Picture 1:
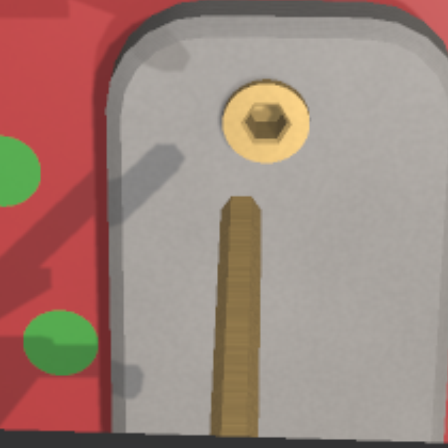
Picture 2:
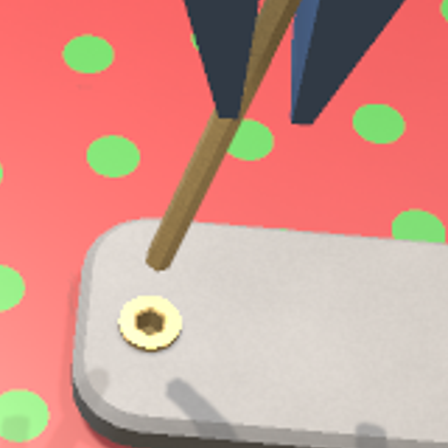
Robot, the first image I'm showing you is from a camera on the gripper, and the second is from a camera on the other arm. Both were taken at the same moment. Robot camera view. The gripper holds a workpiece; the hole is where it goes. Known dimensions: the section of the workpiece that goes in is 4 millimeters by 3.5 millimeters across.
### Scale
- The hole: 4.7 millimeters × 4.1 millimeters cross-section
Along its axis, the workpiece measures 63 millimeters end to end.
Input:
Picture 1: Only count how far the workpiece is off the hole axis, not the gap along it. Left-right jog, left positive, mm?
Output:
-2.4 mm
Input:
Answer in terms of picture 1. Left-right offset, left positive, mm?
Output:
2.4 mm
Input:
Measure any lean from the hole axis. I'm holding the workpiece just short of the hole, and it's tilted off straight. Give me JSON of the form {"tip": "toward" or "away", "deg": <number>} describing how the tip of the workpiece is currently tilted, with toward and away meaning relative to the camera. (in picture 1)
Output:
{"tip": "toward", "deg": 12}
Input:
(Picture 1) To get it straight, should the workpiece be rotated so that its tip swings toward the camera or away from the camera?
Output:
Away from the camera
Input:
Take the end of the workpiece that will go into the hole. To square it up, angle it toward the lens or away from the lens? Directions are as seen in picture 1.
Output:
Away from the lens
